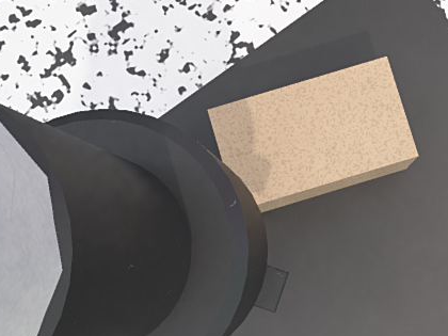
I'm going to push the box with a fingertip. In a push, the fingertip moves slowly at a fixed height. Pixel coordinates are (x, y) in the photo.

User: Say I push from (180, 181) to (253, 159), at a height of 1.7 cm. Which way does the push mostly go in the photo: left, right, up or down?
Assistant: right

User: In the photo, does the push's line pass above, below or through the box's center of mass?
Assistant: Through it

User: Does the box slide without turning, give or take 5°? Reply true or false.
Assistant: true
